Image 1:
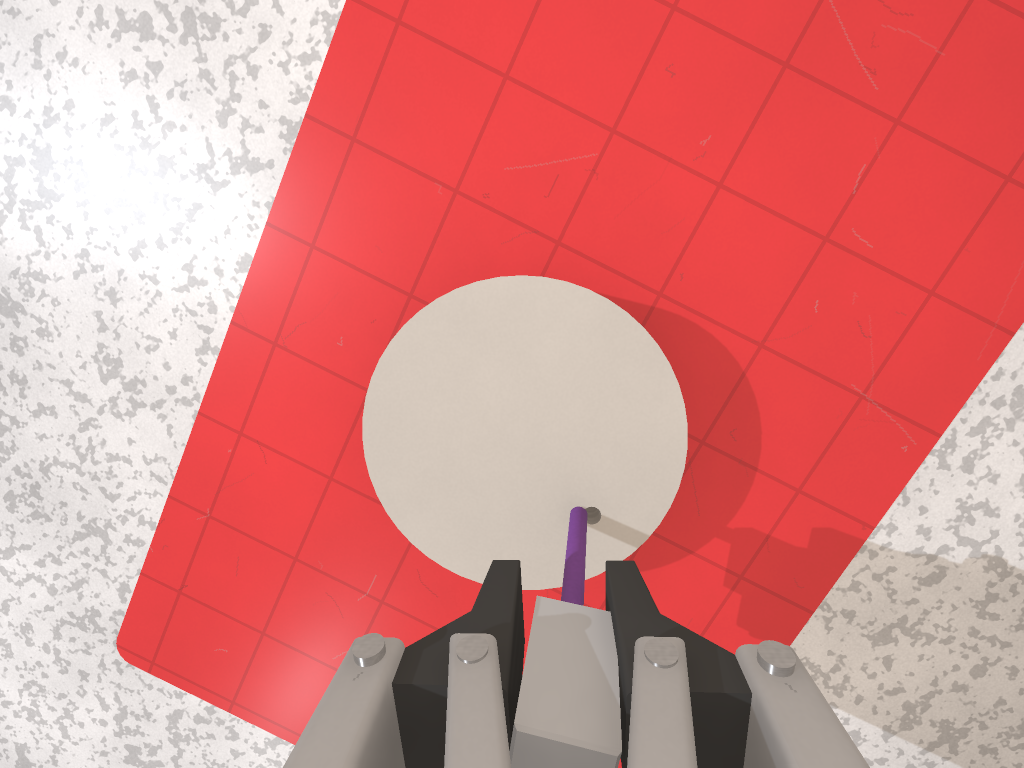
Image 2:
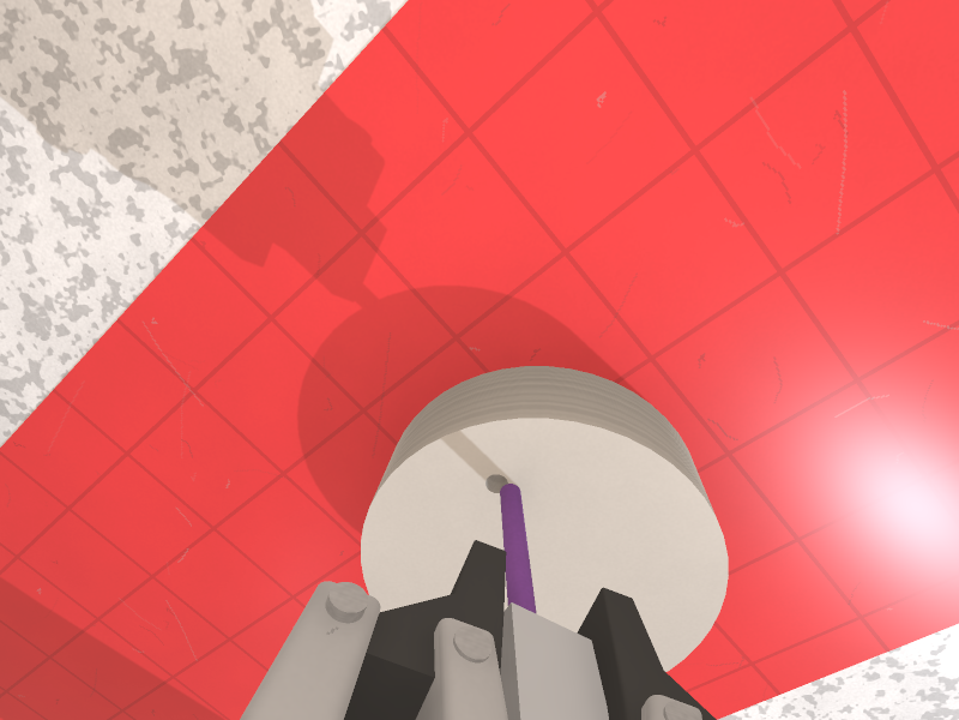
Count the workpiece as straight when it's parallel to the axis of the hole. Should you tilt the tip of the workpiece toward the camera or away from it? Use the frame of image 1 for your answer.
away
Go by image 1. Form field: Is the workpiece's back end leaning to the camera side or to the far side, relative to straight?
The back end leans 5° to the far side.
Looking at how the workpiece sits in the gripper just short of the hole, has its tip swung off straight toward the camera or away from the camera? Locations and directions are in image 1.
Its tip has swung 5° toward the camera.
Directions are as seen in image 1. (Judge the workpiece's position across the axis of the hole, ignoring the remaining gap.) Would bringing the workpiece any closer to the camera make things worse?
Yes
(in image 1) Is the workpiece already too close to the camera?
Yes
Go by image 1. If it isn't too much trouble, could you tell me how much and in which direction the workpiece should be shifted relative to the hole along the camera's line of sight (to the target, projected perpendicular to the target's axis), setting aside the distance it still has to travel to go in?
0.9 mm away from the camera
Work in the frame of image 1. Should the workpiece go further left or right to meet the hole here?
right
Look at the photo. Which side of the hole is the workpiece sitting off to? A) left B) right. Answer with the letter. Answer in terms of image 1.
A
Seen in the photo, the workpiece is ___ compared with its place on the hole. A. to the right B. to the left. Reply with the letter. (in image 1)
B
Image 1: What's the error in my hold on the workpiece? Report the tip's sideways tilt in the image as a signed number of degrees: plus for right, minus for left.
6°
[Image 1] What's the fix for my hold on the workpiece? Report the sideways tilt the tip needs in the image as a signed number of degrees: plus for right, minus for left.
-6°
